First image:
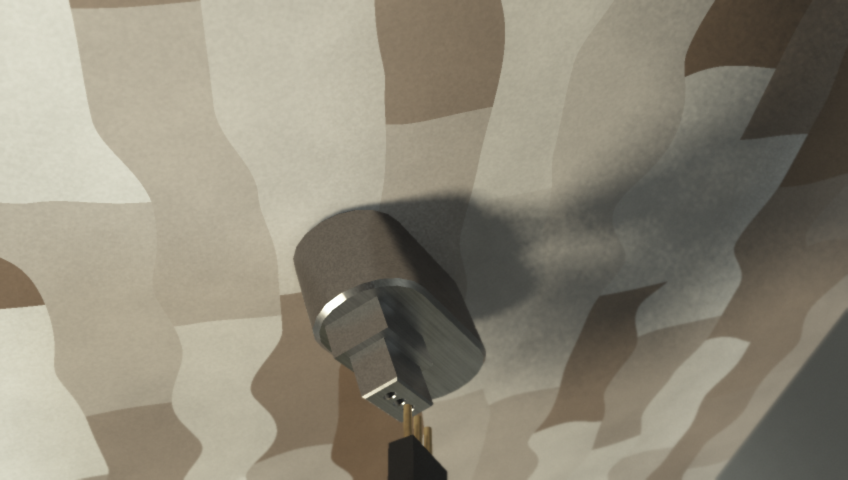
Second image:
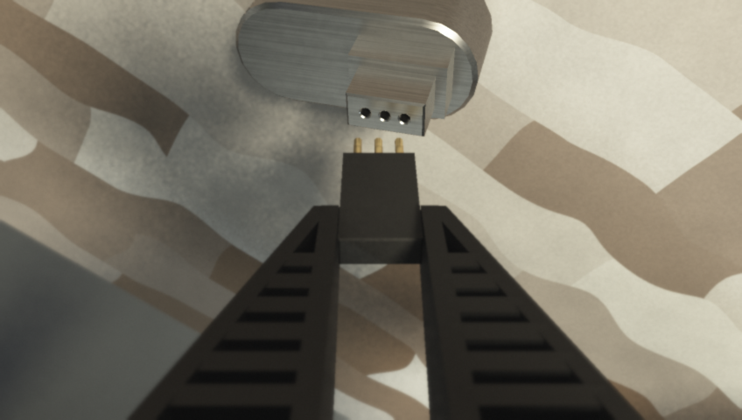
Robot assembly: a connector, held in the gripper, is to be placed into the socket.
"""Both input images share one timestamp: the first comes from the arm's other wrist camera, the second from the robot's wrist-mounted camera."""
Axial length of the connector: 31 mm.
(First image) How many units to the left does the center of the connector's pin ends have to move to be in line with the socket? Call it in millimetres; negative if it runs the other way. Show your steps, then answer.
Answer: Tip at x=417, y=417, socket at x=399, y=402
Gap along the axis ≈ 4.2 mm
Pushed straight in, it lands at x=410, y=396
Its miss has a component of 12.2 px to the right
Scale that way ≈ 5.83 px/mm
Offset = 12.2 / 5.83 = 2.1 mm
Answer: +2.1
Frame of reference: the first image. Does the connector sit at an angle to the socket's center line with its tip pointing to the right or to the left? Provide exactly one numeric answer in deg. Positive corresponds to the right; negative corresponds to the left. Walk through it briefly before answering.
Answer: Tip at x=417, y=417
10 mm back along its center line: x=418, y=468
If it were straight, that would be at x=436, y=470
The difference has a component of 16.1 px to the left
At about 6.25 px/mm, that's 16.1 / 6.25 = 2.6 mm
Its rear end leans asin(2.6 / 10) = 15° that way, so its tip points to the right
Answer: +15
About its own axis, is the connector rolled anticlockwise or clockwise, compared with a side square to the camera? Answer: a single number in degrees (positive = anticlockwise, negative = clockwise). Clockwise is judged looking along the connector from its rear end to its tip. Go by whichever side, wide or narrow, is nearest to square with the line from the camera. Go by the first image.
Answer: +29
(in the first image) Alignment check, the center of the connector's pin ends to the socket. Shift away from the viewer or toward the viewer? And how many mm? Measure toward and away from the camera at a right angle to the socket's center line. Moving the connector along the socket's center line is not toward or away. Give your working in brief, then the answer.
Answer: The first image: tip at x=417, y=417, socket at x=399, y=402
The second image: tip at x=378, y=141, socket at x=384, y=116
Let g be the gap along the axis, d the offset away from the first image's camera, and s the offset to the right in the first image
s ≈ 2.1 mm
In the first image it looks 3.4 mm out along the axis: 0.88 g + 0.48 d = 3.4
In the second image it looks 0.7 mm across the axis (right is positive): -1.0 d = 0.7
Solving: g = 4.2 mm, d = -0.7 mm
Answer: away, 0.7 mm
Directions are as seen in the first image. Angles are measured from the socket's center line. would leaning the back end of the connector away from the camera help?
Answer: yes
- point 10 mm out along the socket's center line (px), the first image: x=416, y=453
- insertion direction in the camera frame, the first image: [-0.30, -0.72, 0.62]
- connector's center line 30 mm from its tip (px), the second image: x=380, y=247
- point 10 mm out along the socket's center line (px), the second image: x=369, y=152
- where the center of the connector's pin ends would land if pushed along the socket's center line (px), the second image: x=384, y=126
